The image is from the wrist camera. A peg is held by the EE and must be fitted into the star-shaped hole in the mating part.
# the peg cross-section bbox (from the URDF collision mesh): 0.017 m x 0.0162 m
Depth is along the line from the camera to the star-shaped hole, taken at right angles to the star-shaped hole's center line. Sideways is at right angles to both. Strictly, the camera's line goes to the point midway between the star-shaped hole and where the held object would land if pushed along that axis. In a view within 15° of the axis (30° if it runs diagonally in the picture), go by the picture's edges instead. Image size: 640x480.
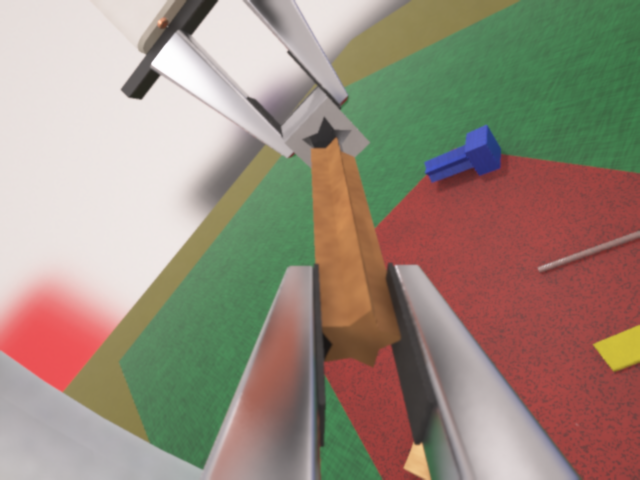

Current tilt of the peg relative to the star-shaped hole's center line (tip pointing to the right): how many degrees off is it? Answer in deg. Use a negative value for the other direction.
7
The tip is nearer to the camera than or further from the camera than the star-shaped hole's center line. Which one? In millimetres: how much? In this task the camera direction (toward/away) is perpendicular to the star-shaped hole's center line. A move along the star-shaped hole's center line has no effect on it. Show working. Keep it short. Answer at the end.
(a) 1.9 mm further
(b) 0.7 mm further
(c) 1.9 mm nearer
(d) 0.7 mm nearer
Tip at (331, 159), star-shaped hole at (327, 142)
Gap along the axis ≈ 17.9 mm
Pushed straight in, it lands at (324, 146)
Its miss has a component of 1.5 px further from the camera
Scale that way ≈ 2.3 px/mm
Offset = 1.5 / 2.3 = 0.7 mm
Answer: b
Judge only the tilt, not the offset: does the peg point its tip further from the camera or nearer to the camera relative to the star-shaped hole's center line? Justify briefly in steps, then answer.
Tip at (331, 159)
50 mm back along its center line: (342, 232)
If it were straight, that would be at (360, 216)
The difference has a component of 6.8 px further from the camera
At about 3.2 px/mm, that's 6.8 / 3.2 = 2.1 mm
Its back end leans asin(2.1 / 50) = 2° that way, so its tip points nearer to the camera
Answer: Nearer
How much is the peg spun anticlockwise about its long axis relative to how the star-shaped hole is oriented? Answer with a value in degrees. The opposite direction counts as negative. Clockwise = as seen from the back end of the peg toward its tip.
-20
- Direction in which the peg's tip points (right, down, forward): [-0.02, -0.57, 0.82]
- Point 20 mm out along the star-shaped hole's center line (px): (335, 157)
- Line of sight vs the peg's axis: 24°
